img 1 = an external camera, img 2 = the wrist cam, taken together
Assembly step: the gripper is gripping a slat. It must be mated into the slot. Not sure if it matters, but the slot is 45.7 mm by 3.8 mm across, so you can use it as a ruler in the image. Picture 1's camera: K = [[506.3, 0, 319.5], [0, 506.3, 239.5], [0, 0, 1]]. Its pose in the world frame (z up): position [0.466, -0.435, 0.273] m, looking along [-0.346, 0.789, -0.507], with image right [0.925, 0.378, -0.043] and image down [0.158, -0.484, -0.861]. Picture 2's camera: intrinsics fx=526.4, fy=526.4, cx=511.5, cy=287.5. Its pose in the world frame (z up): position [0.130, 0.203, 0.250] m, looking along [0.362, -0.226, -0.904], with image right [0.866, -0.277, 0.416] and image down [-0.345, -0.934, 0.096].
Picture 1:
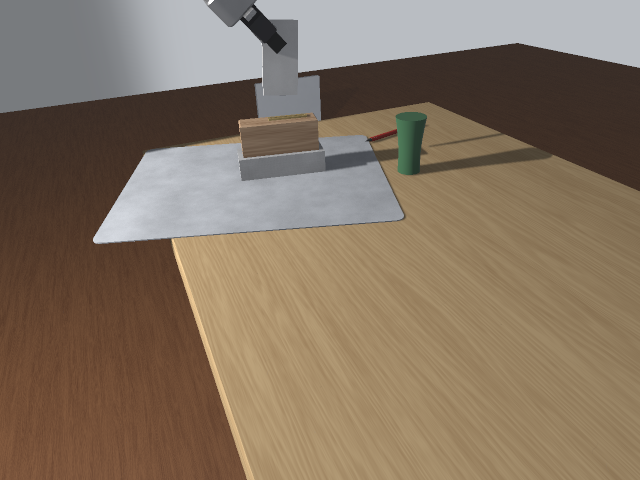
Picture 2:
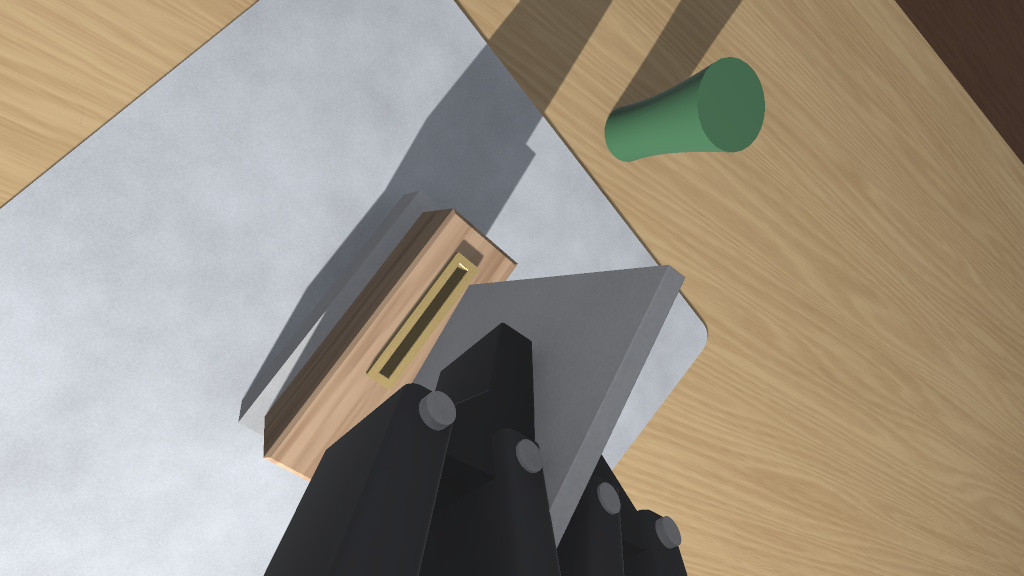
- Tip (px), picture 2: [435, 353]
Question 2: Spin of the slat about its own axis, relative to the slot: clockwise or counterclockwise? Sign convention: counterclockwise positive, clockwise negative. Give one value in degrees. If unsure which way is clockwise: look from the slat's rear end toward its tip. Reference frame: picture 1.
4.5
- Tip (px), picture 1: [280, 95]
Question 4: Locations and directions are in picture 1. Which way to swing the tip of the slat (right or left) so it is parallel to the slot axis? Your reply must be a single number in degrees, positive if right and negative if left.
4.2
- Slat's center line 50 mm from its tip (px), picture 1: [280, 54]
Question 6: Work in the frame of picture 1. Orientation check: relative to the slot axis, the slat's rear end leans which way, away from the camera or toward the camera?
Away
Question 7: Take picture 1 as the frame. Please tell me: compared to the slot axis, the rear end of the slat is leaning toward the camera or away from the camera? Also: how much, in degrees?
Away, 5.8 degrees
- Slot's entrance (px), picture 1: [287, 116]
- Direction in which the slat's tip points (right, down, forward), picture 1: [-0.02, 0.91, 0.41]
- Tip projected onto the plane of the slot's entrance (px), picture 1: [282, 116]
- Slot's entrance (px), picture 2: [424, 320]
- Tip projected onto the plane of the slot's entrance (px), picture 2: [411, 336]
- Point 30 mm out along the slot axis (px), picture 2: [452, 335]
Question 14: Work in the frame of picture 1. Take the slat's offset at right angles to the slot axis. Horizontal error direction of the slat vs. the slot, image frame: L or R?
L
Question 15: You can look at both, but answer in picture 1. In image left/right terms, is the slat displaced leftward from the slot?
Yes
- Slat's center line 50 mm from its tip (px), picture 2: [499, 374]
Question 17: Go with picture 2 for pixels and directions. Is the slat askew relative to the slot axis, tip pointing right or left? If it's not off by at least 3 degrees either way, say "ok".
ok
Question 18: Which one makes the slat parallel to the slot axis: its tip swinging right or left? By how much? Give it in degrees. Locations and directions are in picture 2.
Left, 1.1 degrees
